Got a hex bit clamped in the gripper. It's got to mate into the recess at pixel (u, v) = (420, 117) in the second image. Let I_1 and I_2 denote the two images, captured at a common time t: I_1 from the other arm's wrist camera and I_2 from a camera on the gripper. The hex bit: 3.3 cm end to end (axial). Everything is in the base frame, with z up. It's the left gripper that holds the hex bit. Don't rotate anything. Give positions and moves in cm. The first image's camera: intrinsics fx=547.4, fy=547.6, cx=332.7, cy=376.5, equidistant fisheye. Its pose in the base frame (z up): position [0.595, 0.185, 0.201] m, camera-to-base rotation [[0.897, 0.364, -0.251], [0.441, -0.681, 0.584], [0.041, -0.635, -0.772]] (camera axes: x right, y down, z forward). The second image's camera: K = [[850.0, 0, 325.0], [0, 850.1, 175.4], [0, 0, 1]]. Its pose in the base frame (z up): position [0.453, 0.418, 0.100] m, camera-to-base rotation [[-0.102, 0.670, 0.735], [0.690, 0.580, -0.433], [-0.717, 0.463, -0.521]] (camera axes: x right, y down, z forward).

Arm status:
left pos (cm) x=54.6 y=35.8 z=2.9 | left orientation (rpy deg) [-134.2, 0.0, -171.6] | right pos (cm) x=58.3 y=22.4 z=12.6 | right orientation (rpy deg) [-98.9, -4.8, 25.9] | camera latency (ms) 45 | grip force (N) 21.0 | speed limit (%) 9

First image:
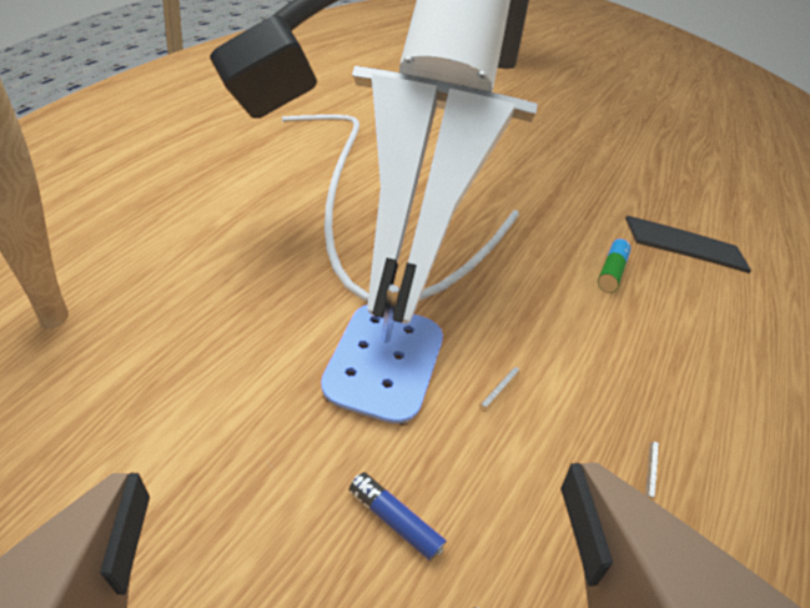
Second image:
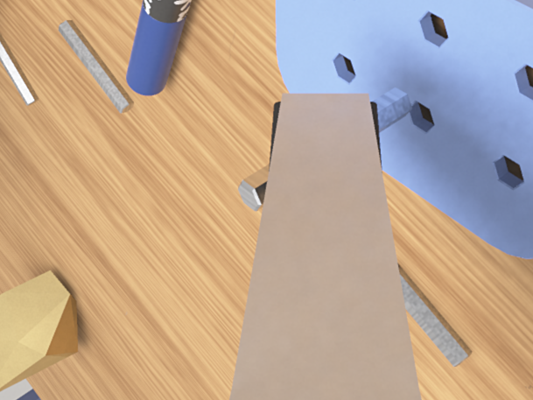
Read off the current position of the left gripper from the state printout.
x=54.6 y=35.8 z=2.9
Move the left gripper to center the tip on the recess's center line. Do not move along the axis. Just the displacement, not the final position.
x=0.8 y=0.0 z=0.0
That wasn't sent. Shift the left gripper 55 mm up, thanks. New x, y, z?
x=54.6 y=35.8 z=8.4
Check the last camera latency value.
45 ms
